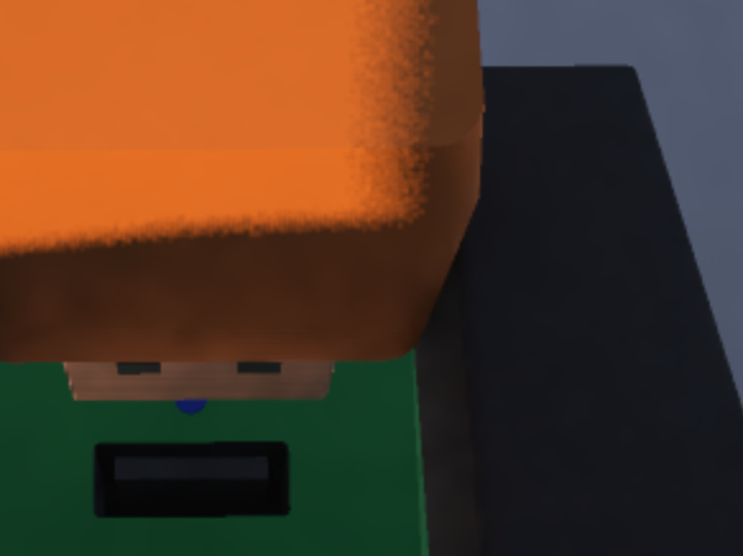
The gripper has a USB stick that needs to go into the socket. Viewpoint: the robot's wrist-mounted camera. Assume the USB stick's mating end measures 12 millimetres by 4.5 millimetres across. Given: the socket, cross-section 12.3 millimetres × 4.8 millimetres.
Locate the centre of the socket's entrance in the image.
(191, 479)
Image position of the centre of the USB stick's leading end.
(199, 355)
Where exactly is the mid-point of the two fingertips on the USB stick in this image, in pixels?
(196, 156)
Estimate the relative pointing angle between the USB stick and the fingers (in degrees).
82
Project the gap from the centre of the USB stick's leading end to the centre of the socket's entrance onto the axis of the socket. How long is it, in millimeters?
Unclear from nearly end-on: probably 17 to 28 mm. A look from the side would help.
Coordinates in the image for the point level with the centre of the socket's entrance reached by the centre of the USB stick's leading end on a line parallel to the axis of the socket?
(201, 473)
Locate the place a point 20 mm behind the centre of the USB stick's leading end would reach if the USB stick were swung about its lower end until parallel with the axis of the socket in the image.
(196, 199)
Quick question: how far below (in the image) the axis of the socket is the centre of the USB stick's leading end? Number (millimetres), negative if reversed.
-0.4
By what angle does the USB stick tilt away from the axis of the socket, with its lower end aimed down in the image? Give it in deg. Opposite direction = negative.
0
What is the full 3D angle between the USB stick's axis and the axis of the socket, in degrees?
0
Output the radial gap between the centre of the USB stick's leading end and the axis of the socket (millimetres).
0.8
